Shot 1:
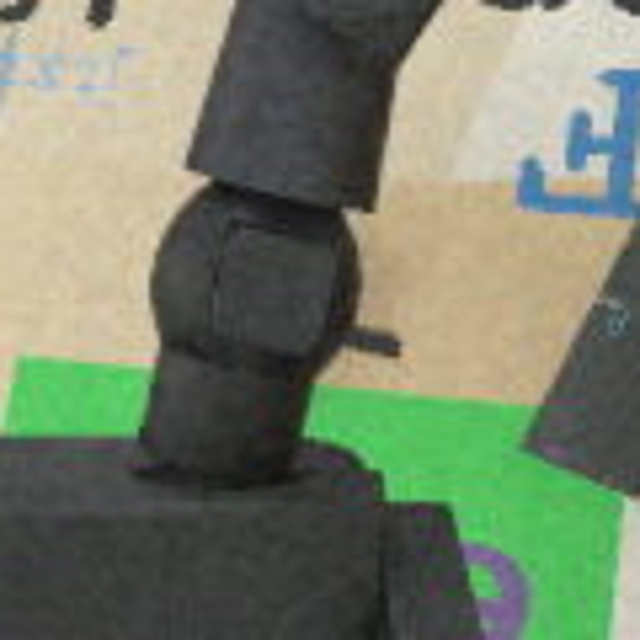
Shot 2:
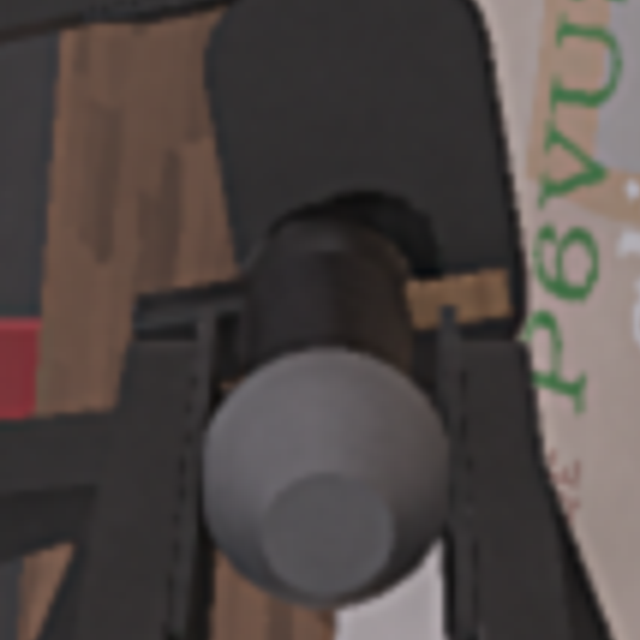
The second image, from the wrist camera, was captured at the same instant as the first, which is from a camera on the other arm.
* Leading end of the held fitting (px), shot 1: (213, 462)
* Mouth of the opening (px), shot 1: (221, 469)
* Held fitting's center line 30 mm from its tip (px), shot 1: (308, 63)
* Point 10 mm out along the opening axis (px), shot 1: (222, 340)
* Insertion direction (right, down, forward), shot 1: [0.00, 0.98, 0.20]
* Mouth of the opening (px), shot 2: (367, 264)
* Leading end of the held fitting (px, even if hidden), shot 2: (325, 264)
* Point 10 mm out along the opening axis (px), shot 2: (366, 272)
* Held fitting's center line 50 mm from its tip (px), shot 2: (326, 478)
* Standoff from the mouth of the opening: 1.4 mm
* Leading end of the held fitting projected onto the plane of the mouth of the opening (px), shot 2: (325, 263)
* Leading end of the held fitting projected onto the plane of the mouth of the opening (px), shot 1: (213, 479)
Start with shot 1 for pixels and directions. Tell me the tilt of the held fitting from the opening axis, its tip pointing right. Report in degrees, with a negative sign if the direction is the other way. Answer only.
-13
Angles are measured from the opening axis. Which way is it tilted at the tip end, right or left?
left
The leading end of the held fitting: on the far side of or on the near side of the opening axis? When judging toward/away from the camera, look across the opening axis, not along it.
Near side
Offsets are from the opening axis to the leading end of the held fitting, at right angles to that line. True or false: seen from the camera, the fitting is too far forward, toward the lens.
True
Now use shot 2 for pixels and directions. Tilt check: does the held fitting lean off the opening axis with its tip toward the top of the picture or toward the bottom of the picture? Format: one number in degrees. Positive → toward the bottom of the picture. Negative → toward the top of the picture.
-13
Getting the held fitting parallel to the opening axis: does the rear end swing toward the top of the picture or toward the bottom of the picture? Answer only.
Up
